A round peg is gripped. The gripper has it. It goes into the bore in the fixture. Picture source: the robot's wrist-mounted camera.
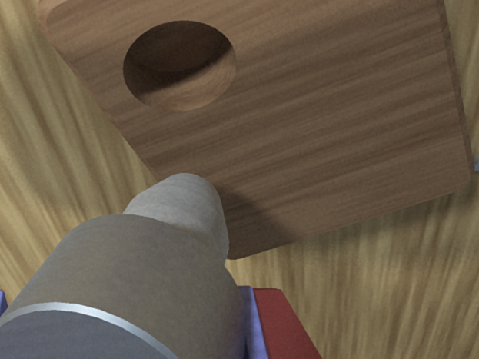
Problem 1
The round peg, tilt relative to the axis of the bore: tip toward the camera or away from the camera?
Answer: Away
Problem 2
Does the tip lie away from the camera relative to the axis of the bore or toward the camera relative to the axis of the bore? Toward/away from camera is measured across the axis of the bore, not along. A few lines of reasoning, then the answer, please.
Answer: Tip at (188, 202), bore at (179, 69)
Gap along the axis ≈ 9.6 mm
Pushed straight in, it lands at (183, 164)
Its miss has a component of 94.5 px away from the camera
Scale that way ≈ 3.93 px/mm
Offset = 94.5 / 3.93 = 24.0 mm
So: Away
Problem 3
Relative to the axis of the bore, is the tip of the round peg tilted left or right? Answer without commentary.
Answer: Right
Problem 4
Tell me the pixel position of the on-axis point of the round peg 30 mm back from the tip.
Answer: (138, 314)
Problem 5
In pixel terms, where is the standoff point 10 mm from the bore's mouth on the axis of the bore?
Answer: (185, 107)
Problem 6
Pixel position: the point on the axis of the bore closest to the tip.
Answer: (185, 105)
